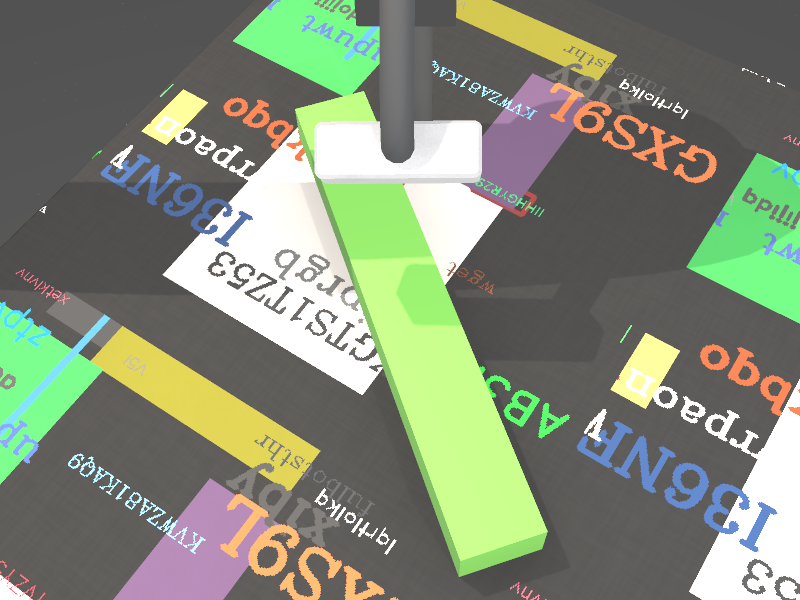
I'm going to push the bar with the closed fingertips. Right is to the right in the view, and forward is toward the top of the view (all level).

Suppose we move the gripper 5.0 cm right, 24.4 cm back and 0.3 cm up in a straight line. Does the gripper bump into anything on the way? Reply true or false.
true
